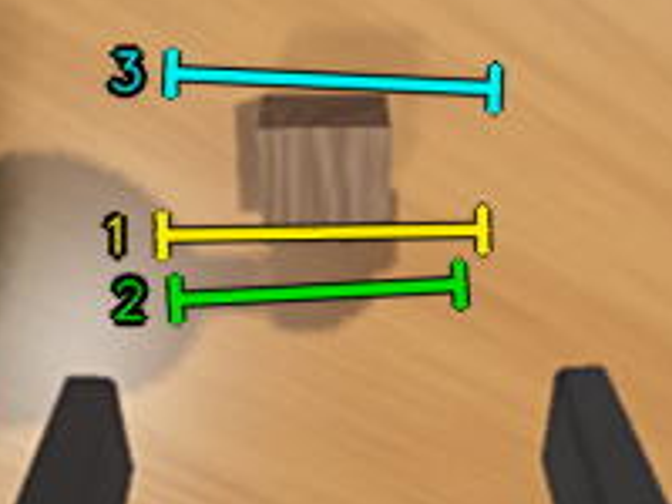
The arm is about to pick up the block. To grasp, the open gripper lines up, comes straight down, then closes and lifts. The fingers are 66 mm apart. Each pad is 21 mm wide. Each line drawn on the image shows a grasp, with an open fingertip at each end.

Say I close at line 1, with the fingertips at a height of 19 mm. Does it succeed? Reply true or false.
false
